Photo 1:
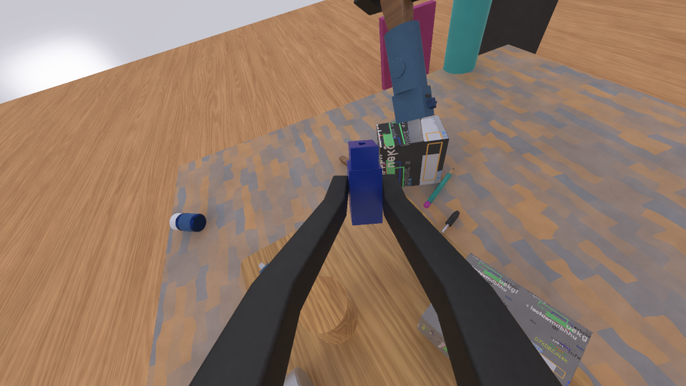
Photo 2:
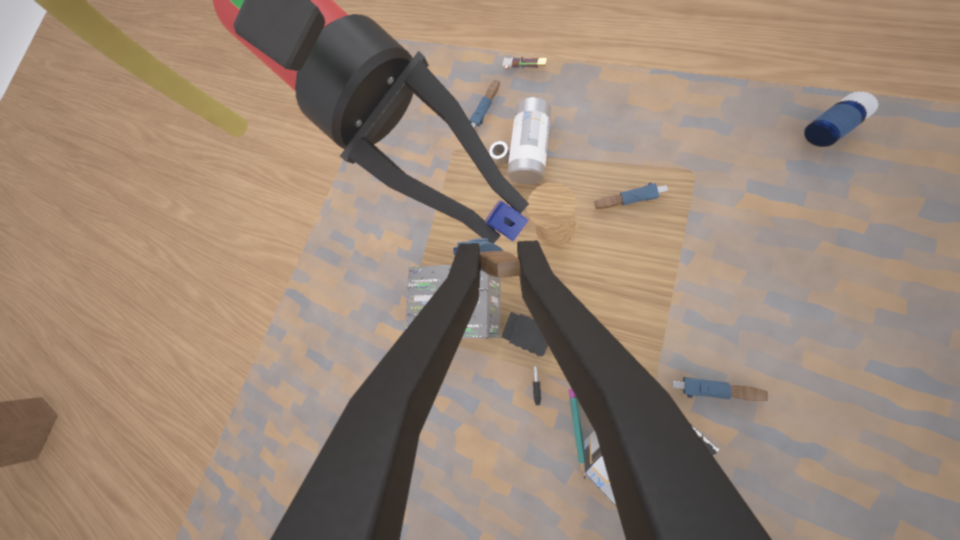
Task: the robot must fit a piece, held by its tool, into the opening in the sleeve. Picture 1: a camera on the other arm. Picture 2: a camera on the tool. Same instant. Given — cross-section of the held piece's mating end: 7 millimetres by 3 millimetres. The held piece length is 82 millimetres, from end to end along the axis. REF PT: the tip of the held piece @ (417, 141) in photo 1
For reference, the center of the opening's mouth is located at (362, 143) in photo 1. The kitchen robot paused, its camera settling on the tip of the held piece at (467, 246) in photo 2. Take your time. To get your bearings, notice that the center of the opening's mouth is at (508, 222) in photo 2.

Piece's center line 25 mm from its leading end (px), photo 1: (409, 88)
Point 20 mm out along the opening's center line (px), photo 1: (360, 104)
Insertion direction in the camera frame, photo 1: [0.07, 0.92, 0.39]
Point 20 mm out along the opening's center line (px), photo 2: (512, 224)
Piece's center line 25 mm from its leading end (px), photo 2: (476, 251)
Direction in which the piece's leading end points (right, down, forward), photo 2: [-0.23, -0.17, 0.96]
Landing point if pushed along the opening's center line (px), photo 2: (467, 246)
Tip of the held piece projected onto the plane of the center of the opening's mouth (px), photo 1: (417, 144)
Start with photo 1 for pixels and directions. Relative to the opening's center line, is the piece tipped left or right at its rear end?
Left
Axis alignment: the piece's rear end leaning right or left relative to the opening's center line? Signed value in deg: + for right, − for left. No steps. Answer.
-10
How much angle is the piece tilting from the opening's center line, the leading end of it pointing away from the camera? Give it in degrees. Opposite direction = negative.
-8
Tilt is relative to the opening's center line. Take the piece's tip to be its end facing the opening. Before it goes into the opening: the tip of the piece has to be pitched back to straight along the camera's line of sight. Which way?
Away from the lens
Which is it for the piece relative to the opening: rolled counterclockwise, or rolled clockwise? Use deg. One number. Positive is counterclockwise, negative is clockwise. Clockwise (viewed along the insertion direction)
37
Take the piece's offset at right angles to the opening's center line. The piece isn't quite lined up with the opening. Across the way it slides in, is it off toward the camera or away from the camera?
toward
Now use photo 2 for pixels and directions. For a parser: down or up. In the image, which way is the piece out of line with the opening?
down
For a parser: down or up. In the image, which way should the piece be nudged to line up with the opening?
up
